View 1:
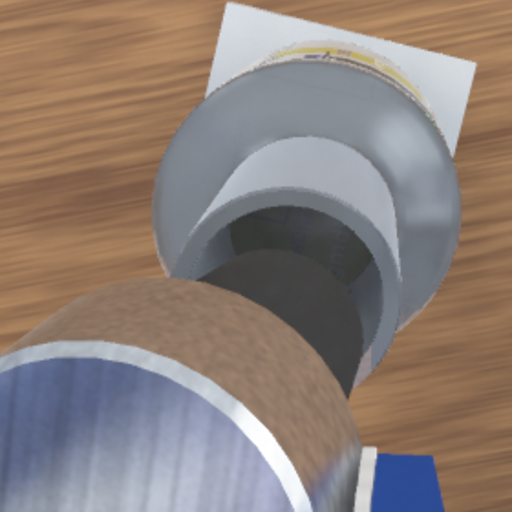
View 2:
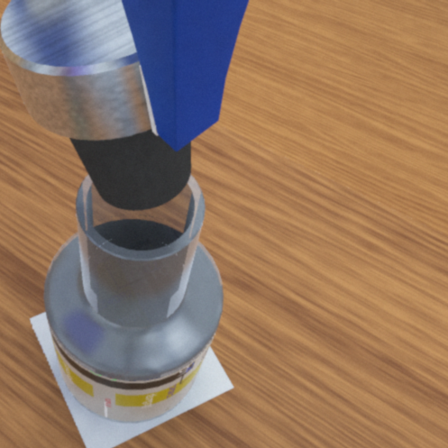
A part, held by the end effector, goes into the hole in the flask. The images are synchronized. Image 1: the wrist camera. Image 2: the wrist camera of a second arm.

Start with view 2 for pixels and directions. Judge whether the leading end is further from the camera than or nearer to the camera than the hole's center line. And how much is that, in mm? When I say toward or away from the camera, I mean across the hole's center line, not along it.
0.0 mm

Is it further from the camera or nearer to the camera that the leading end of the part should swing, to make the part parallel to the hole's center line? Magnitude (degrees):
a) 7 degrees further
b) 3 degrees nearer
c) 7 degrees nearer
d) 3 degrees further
a

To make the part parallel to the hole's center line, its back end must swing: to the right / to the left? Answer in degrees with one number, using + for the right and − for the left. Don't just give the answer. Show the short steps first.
Leading end at (142, 173)
30 mm back along its center line: (115, 65)
If it were straight, that would be at (149, 78)
The difference has a component of 36.0 px to the left
At about 5.22 px/mm, that's 36.0 / 5.22 = 6.9 mm
Its back end leans asin(6.9 / 30) = 13° that way, so its leading end points to the right
Answer: 13
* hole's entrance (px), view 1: (286, 301)
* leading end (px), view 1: (277, 333)
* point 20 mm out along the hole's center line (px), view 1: (271, 355)
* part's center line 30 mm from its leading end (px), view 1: (174, 464)
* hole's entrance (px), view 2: (140, 203)
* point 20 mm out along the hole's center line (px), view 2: (144, 153)
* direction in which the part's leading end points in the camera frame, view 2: [0.20, 0.58, 0.79]
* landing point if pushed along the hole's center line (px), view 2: (140, 203)
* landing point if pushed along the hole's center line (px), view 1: (285, 301)

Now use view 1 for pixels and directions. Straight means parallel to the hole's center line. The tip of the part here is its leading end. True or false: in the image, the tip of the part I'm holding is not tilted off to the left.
True

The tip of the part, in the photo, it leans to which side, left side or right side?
right

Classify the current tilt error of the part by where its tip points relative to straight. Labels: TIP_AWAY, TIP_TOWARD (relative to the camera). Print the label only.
TIP_TOWARD
